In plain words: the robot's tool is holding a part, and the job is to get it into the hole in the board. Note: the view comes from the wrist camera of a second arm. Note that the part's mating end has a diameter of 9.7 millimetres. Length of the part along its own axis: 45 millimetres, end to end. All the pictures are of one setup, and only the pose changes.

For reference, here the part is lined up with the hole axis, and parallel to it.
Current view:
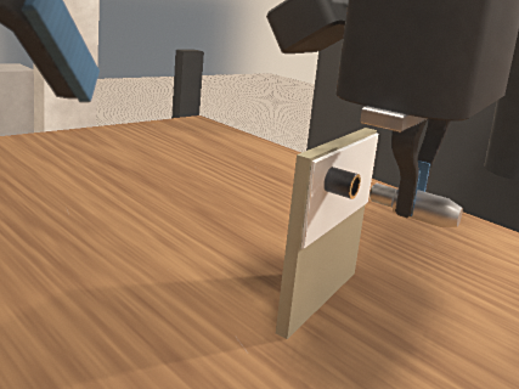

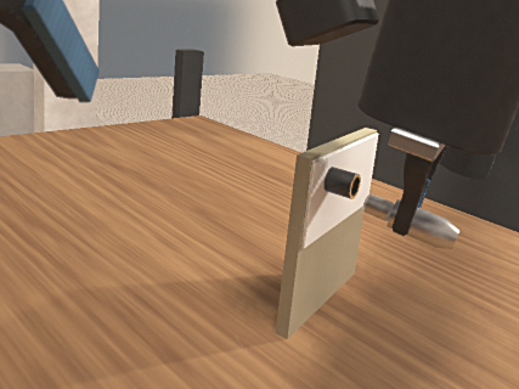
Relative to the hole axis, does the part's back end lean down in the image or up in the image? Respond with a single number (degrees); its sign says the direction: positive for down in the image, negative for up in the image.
6
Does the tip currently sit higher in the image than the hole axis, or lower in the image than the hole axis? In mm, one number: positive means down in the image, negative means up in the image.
5.9
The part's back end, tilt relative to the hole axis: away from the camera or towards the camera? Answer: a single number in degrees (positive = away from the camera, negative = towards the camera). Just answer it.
9
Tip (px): (365,201)
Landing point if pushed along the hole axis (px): (343,195)

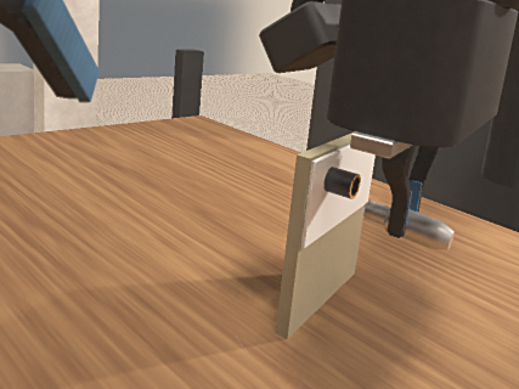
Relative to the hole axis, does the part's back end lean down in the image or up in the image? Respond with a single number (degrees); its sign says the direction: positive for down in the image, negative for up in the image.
3
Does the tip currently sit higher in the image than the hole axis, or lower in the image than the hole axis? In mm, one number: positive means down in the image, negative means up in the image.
9.1
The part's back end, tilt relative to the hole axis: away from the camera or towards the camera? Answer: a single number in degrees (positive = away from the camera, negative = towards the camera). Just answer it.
1
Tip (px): (365,208)
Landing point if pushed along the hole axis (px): (350,203)

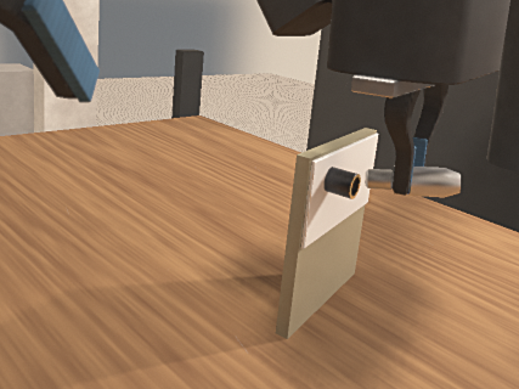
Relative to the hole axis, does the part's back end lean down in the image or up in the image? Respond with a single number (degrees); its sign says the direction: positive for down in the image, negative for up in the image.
-13
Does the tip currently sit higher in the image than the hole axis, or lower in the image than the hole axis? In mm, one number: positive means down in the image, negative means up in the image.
-5.4
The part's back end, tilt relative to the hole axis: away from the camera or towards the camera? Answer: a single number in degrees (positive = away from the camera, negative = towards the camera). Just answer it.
16
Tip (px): (365,178)
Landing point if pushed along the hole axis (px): (350,174)

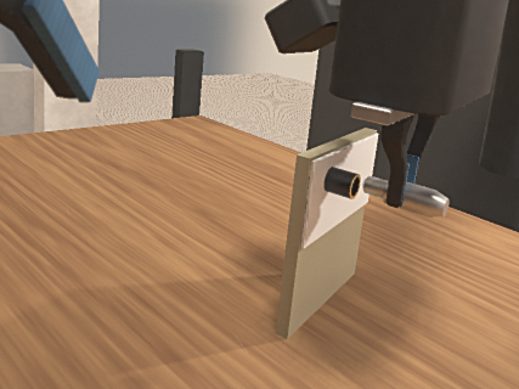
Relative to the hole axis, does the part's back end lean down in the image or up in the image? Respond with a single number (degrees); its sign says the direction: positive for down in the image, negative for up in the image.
0
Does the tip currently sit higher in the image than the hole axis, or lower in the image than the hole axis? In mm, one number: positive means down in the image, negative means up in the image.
-3.0
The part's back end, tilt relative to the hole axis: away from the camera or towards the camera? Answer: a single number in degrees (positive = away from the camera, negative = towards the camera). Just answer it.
-2
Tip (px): (364,183)
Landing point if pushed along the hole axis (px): (364,183)
